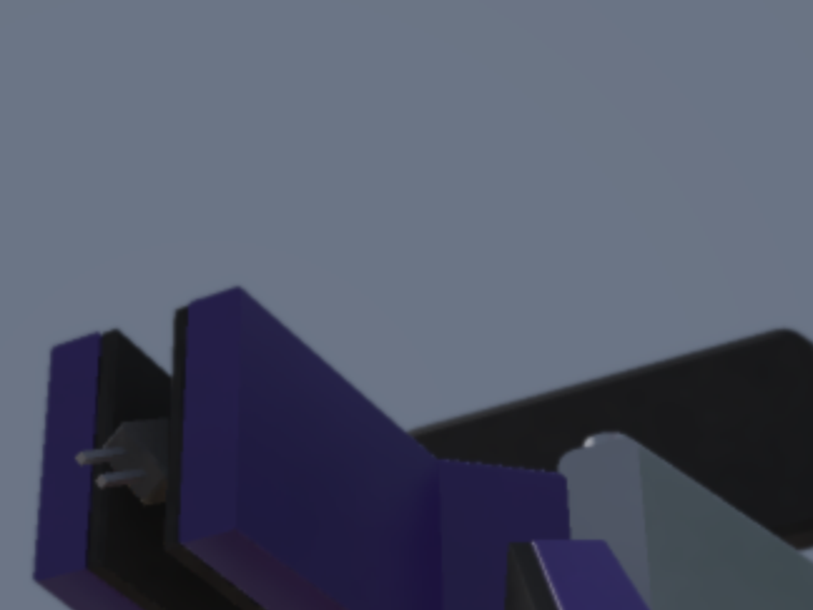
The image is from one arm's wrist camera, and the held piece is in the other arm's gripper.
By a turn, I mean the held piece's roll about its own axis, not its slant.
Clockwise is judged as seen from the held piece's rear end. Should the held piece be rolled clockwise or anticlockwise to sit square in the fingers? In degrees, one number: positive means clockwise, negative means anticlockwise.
-31
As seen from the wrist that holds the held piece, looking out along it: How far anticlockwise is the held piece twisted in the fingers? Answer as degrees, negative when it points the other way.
-31
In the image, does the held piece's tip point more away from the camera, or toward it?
toward
